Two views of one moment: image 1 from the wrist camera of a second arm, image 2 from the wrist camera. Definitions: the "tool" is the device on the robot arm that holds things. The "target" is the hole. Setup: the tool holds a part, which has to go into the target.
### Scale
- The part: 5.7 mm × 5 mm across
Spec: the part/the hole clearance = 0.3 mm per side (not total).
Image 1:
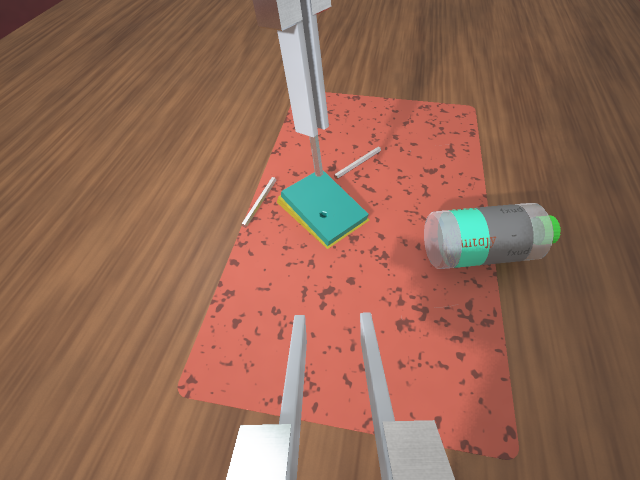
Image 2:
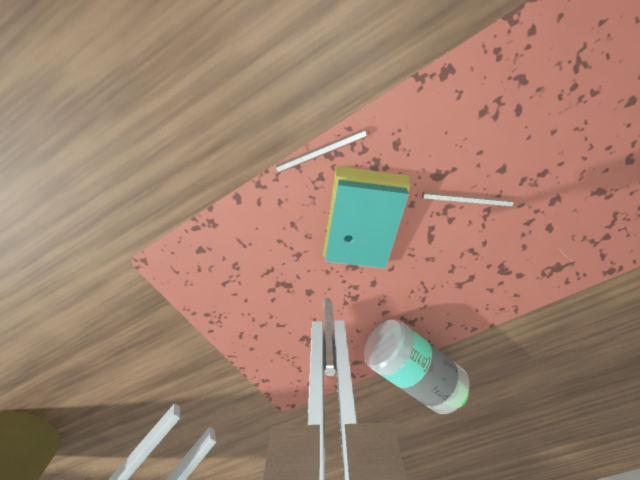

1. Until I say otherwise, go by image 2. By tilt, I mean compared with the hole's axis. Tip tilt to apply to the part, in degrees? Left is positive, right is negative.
-2°
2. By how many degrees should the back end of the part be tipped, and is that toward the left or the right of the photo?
2°, toward the left.
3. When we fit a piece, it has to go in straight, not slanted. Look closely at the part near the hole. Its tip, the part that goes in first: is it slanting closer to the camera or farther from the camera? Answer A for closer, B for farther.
B
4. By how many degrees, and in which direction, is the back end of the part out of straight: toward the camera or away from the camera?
18°, toward the camera
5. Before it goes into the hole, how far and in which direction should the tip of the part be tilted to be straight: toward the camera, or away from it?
18° toward the camera
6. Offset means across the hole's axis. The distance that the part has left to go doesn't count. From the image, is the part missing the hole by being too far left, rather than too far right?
Yes
